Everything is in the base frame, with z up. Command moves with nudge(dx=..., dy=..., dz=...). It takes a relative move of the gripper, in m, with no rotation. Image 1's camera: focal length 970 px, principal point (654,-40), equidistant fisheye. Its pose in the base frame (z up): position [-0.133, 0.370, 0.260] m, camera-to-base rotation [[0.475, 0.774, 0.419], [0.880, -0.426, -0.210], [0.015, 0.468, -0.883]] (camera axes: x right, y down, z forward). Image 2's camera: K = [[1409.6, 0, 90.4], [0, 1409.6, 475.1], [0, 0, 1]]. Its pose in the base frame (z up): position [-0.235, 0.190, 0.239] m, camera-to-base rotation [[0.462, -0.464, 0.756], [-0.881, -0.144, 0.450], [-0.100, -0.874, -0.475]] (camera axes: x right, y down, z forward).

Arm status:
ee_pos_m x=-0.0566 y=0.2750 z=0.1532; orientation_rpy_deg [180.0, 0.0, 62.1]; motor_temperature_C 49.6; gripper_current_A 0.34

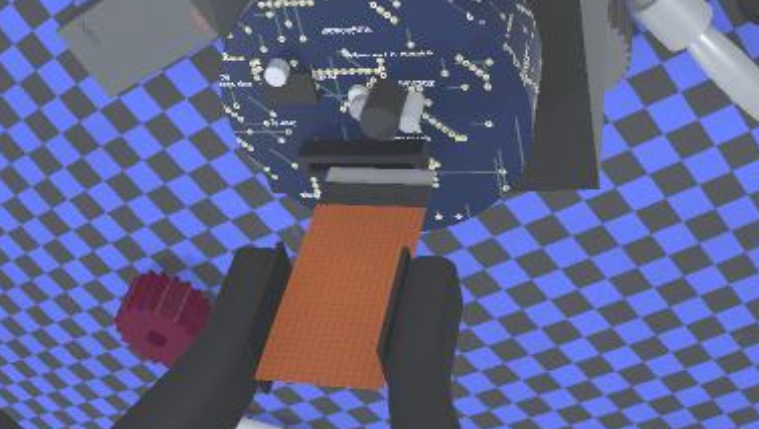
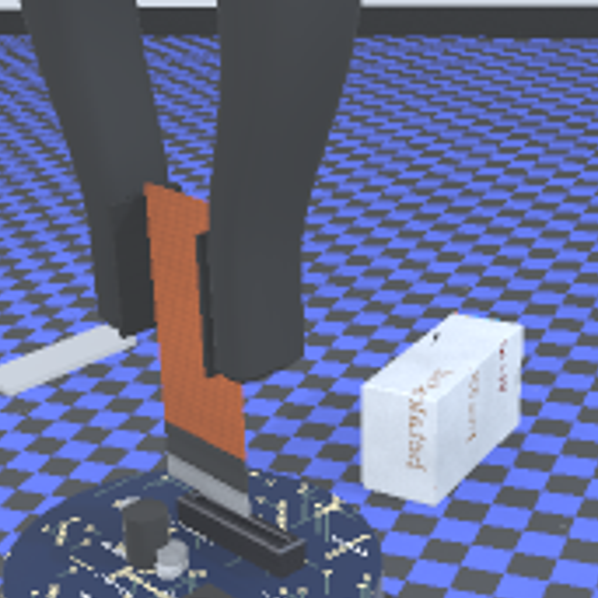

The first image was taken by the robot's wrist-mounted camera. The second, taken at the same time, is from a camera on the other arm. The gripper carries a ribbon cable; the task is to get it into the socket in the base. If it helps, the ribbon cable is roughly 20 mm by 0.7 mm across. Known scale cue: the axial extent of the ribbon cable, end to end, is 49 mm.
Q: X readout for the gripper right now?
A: -0.0566
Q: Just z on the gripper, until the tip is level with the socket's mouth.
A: nudge(dx=0.0000, dy=0.0000, dz=-0.0028)
